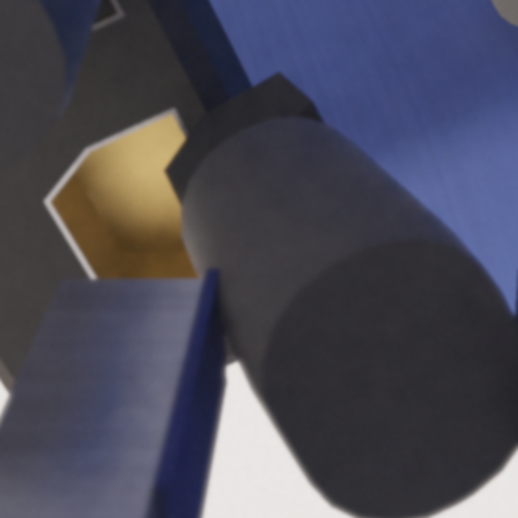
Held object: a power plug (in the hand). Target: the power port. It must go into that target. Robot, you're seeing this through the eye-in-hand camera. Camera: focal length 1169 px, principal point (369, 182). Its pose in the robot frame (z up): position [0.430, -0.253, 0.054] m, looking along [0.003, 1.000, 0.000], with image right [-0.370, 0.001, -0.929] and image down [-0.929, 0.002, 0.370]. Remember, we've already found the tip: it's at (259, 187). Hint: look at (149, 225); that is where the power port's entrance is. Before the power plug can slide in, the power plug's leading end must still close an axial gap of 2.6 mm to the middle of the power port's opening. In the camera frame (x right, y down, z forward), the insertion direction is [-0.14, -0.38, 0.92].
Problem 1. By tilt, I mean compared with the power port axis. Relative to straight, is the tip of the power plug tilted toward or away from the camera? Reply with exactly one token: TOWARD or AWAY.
AWAY
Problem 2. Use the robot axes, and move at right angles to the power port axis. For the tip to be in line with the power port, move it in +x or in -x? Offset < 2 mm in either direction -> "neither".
neither
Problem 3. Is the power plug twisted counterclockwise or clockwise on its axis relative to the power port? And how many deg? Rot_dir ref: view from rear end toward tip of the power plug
Counterclockwise, 2°
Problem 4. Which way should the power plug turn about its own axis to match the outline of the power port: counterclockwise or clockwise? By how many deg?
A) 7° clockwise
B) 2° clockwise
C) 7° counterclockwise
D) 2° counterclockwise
B
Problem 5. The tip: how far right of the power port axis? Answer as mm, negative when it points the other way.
11.2
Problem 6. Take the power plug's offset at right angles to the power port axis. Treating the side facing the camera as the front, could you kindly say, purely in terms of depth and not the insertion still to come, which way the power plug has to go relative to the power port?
Toward the back
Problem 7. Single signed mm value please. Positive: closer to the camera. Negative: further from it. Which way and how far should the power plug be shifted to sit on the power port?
-5.1
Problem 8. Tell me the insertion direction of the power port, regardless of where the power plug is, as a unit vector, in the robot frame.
[0.40, 0.92, -0.01]
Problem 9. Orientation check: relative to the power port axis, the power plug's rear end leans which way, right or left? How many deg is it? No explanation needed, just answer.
Right, 9°
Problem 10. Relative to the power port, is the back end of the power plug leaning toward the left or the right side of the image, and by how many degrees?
Toward the right side, 9 degrees
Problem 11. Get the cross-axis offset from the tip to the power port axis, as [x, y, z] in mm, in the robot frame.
[-0.4, 0.3, 12.2]
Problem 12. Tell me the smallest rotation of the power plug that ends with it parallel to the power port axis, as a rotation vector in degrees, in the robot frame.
[-10, 4, -1]
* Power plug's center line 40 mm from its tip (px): (380, 353)
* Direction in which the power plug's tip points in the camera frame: [-0.30, -0.29, 0.91]
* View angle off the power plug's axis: 21°
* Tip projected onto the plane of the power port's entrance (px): (258, 178)
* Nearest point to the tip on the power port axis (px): (148, 236)
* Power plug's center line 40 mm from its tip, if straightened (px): (289, 406)
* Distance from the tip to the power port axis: 12.3 mm
